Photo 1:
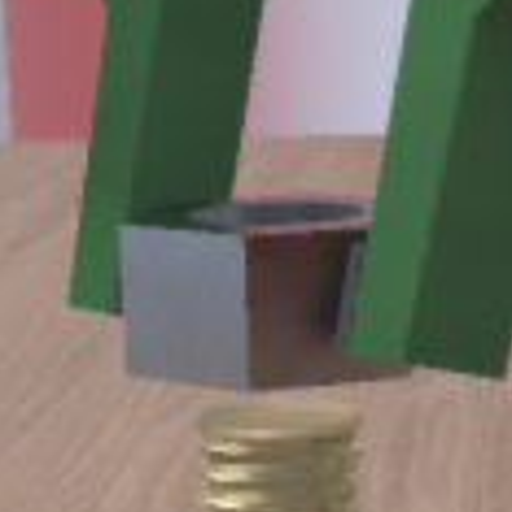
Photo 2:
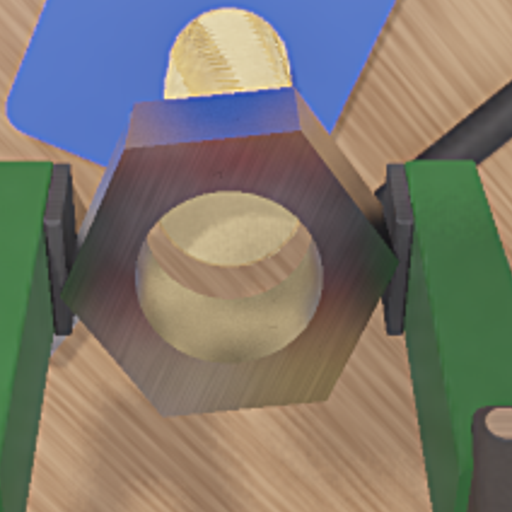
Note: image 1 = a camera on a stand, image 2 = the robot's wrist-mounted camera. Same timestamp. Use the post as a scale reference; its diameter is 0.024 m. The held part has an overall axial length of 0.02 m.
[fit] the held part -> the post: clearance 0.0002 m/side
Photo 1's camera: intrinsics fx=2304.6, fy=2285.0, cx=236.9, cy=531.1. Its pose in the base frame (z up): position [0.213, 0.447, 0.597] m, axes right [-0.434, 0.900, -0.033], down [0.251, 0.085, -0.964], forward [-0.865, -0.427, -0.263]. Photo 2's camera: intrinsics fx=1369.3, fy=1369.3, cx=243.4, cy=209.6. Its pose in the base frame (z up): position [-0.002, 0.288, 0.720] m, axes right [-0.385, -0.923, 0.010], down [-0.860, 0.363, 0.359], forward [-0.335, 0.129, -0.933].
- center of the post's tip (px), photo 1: (278, 413)
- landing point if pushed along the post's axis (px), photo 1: (284, 412)
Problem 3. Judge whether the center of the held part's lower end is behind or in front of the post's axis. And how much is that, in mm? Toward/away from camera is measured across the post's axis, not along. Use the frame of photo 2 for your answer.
behind, 1.0 mm
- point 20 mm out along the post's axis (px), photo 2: (228, 249)
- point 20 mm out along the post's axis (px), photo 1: (274, 270)
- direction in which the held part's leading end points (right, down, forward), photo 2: [-0.01, -0.36, 0.93]
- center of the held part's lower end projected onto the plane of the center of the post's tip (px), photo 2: (229, 204)
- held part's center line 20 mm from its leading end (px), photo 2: (229, 278)
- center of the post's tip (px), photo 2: (228, 197)
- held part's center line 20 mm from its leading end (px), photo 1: (278, 215)
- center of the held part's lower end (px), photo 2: (229, 222)
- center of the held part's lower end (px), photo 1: (282, 360)
